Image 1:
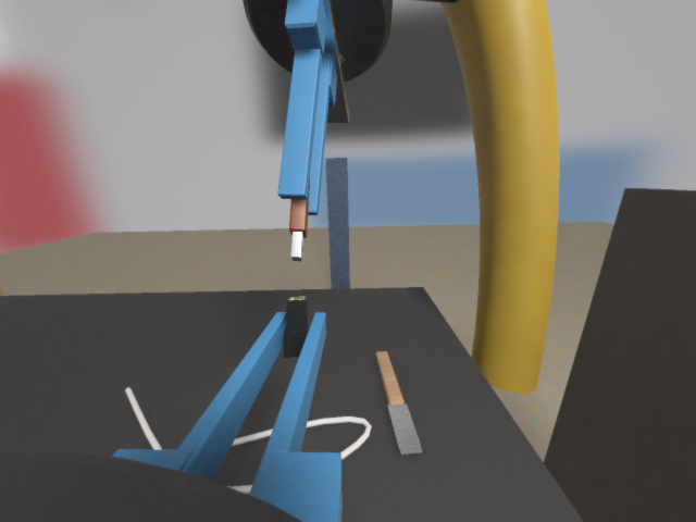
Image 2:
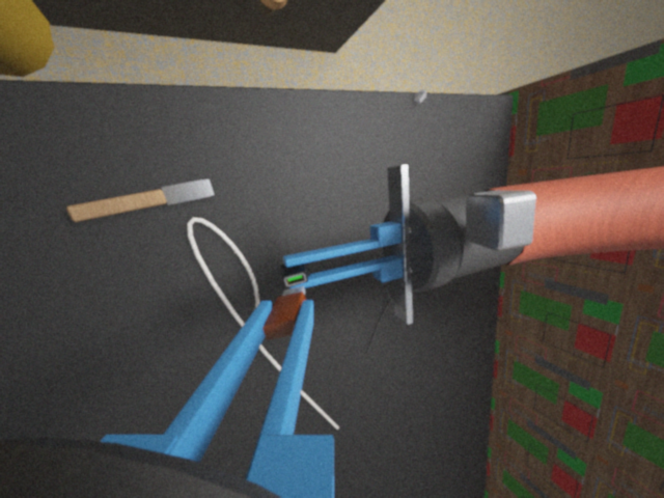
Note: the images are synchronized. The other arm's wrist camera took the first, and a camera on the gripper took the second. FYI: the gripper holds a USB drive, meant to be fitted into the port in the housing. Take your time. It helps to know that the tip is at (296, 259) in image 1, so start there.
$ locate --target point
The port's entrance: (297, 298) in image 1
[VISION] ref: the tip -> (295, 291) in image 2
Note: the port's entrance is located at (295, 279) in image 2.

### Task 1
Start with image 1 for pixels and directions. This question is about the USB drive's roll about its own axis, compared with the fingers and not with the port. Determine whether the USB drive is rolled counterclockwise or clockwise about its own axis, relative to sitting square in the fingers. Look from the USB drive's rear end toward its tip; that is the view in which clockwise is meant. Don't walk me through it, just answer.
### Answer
Counterclockwise

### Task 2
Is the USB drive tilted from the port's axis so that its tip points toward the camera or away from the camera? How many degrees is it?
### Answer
7 degrees toward

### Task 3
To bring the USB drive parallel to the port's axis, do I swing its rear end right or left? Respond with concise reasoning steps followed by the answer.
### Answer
Tip at (296, 259)
20 mm back along its center line: (299, 218)
If it were straight, that would be at (295, 216)
The difference has a component of 3.7 px right
At about 2.14 px/mm, that's 3.7 / 2.14 = 1.7 mm
Its rear end leans asin(1.7 / 20) = 5° that way, so its tip points left
Final answer: Left

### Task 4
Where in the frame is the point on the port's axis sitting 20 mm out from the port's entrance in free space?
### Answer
(296, 255)

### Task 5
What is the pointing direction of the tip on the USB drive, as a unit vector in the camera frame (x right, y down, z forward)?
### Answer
[-0.03, 0.99, -0.16]

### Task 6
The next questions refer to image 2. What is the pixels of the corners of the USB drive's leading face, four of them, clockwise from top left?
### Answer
(284, 290), (303, 285), (305, 292), (286, 296)

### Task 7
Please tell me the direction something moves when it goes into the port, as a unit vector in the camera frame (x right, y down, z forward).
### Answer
[-0.13, -0.27, 0.95]

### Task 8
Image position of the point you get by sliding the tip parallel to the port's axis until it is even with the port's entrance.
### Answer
(295, 279)

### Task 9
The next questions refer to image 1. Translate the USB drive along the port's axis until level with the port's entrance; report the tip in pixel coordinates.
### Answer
(297, 298)
